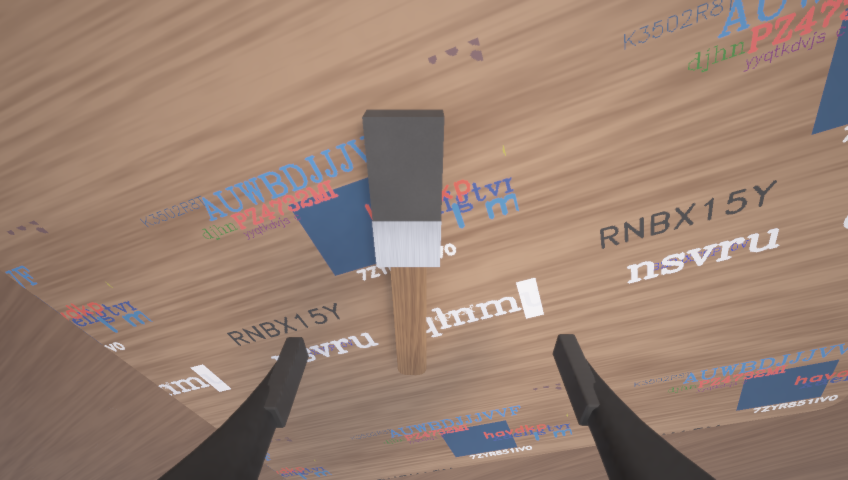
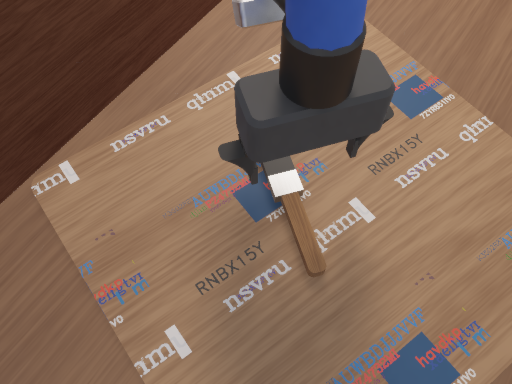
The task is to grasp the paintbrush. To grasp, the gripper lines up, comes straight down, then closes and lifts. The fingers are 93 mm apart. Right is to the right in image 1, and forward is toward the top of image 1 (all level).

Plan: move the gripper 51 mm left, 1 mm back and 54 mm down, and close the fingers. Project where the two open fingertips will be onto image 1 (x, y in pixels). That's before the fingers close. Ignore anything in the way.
[238, 260] and [419, 257]

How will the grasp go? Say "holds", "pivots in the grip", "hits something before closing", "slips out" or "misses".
hits something before closing
